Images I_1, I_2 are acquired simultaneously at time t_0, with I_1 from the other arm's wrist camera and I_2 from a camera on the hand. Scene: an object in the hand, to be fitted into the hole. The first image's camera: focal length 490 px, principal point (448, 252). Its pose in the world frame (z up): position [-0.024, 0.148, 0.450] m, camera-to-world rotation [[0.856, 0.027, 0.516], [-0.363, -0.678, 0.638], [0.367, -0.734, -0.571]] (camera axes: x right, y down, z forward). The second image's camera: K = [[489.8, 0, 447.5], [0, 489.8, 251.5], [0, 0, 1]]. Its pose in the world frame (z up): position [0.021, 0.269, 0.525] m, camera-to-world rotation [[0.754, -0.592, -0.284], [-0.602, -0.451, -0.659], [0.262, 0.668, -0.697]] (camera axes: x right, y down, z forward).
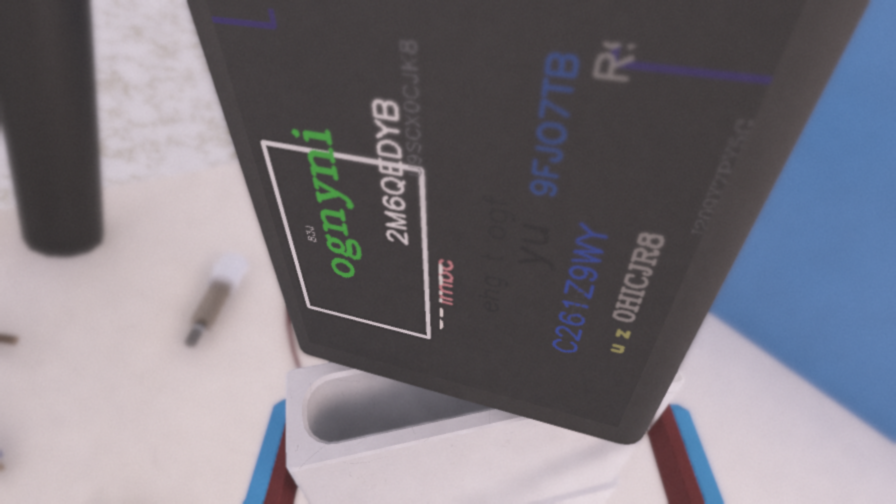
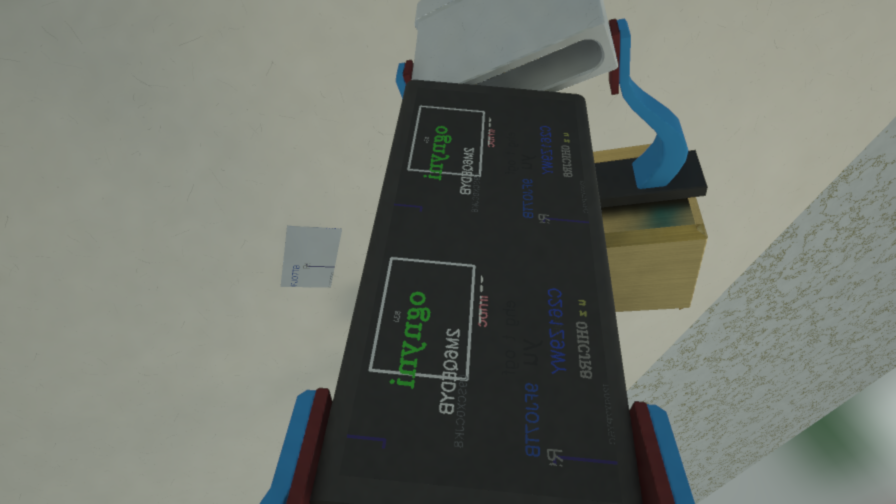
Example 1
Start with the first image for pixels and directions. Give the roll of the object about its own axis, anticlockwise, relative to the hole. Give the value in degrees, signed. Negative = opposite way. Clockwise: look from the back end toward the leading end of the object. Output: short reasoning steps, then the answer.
Across its leading end, its midline runs from (311, 335) to (635, 424)
Matched to the hole, that would run from (287, 411) to (614, 345)
So it's rolled about 31° clockwise
Final answer: -31
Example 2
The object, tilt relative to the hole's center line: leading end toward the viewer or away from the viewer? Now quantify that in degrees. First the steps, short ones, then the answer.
If it were straight, the object would be seen about 29° from end-on
It's seen about 34° from end-on
Its back end leans 34 - 29 = 5° away from the viewer, so its leading end points toward the viewer
Final answer: toward, 5°
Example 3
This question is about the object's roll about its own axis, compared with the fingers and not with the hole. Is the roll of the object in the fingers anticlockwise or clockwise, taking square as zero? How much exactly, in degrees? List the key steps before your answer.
Across its leading end, its midline runs from (311, 335) to (635, 424)
Square in the fingers, that would run from (308, 339) to (635, 418)
So it's rolled about 2° clockwise
Final answer: clockwise, 2°
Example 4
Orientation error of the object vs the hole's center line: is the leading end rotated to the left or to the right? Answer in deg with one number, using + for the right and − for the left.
2
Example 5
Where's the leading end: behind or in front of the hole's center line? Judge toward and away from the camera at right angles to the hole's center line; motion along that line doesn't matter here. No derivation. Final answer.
in front
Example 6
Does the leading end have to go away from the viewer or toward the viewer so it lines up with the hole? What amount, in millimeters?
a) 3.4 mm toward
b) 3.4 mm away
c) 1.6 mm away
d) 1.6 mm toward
c
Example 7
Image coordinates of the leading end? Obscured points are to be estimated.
(460, 376)
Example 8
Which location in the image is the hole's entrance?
(486, 375)
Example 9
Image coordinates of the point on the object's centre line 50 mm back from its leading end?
(468, 46)
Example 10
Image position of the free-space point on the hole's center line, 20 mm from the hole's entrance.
(497, 297)
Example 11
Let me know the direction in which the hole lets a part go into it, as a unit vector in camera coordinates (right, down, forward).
[-0.02, 0.69, 0.72]
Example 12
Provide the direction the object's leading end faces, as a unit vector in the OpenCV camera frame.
[0.00, 0.75, 0.66]
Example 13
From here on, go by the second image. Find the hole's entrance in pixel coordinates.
(507, 88)
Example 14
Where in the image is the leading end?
(494, 97)
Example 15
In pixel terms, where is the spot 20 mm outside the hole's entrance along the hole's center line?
(509, 135)
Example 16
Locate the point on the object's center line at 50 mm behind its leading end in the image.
(489, 220)
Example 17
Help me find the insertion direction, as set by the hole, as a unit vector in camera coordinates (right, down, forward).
[0.04, -0.84, 0.54]
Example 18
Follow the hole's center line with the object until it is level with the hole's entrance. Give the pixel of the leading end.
(494, 93)
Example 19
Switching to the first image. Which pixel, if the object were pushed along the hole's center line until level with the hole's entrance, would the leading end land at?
(460, 381)
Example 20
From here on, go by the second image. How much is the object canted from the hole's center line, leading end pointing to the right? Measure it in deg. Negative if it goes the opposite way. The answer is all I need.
2
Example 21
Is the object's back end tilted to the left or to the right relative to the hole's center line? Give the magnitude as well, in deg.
left, 2°
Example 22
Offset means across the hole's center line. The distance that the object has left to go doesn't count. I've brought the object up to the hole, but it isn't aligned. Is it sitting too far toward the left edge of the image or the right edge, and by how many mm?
The left edge, 4.0 mm
